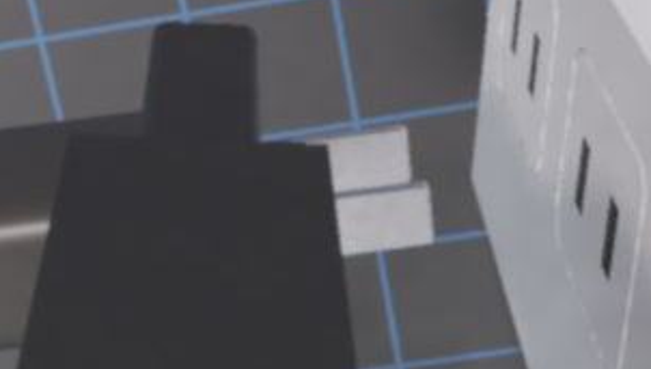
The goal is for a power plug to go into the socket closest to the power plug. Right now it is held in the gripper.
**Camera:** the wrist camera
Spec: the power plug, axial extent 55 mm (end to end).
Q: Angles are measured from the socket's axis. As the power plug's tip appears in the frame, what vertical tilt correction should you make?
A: Tip tilted down
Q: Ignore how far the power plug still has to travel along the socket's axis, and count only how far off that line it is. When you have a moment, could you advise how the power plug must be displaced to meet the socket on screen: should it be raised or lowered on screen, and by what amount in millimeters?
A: Lowered, 1.8 mm
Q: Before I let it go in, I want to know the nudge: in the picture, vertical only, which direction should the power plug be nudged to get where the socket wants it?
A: Down
